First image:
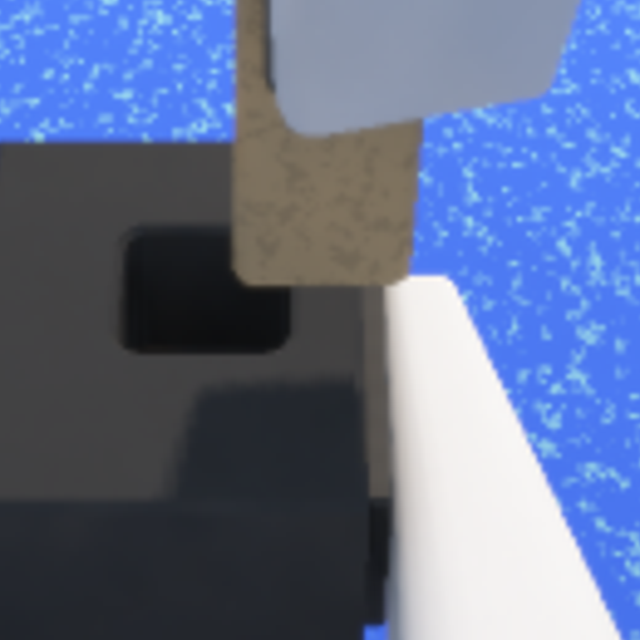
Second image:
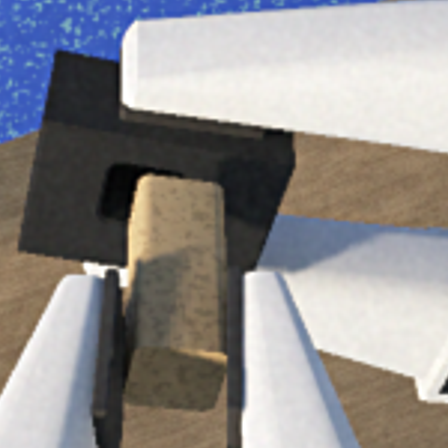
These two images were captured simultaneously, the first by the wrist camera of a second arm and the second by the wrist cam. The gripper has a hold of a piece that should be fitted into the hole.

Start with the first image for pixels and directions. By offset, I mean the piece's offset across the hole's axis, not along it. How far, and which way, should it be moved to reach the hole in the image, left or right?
7.7 mm left
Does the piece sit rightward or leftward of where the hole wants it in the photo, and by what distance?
Rightward, 7.7 mm
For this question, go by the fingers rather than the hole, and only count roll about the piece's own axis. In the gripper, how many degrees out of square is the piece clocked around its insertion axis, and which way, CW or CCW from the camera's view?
13° CW
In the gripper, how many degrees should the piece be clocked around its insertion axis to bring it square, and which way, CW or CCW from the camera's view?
13° CCW
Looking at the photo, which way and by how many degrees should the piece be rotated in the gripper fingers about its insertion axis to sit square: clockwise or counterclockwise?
counterclockwise, 13°
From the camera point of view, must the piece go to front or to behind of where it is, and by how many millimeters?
To behind, 3.2 mm
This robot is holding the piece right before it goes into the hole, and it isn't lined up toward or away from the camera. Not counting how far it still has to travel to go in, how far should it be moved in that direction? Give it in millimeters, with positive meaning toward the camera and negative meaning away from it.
-3.2 mm
